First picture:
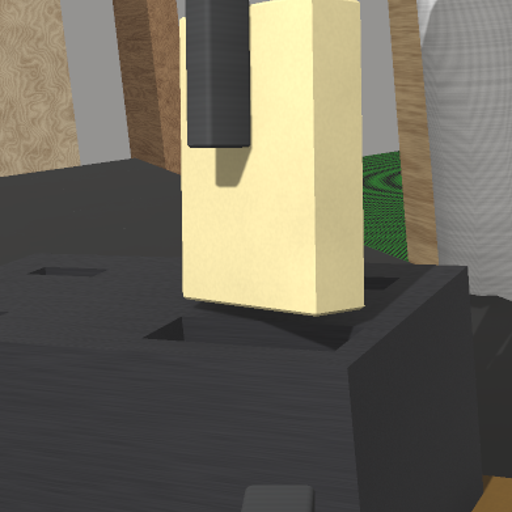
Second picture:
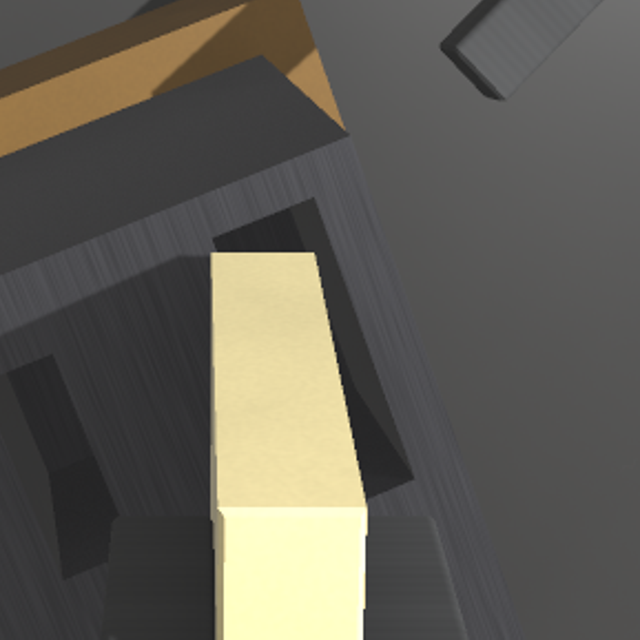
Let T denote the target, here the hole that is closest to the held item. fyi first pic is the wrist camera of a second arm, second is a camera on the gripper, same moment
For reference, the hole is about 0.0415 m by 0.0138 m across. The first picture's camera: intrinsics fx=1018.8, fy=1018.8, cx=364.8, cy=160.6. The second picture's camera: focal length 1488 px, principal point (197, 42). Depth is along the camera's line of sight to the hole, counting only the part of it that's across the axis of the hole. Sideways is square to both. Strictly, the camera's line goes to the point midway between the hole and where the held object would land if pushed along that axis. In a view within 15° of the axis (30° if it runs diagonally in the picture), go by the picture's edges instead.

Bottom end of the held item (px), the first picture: (269, 304)
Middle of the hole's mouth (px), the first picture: (252, 332)
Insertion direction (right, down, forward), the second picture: [-0.16, -0.18, 0.97]
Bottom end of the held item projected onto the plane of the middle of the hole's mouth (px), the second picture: (256, 391)
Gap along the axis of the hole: 3 mm
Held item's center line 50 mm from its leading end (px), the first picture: (266, 52)
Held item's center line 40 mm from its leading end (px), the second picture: (277, 591)
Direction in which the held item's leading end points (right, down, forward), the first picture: [0.01, 1.00, -0.01]
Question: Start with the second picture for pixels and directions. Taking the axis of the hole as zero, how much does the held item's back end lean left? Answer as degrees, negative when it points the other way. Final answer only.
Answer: +10
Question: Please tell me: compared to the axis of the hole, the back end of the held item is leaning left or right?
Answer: Left
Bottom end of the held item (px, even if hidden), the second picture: (261, 401)
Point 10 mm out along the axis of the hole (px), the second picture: (335, 393)
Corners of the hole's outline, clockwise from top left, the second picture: (211, 238), (314, 196), (415, 479), (318, 520)
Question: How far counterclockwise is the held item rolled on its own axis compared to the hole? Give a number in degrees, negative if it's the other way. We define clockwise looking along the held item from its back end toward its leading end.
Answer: -20
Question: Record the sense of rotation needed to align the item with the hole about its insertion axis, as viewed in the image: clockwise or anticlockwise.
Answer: anticlockwise
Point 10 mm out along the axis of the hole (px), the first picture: (246, 282)
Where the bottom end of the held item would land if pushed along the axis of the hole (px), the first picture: (271, 318)
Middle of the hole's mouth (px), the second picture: (316, 362)
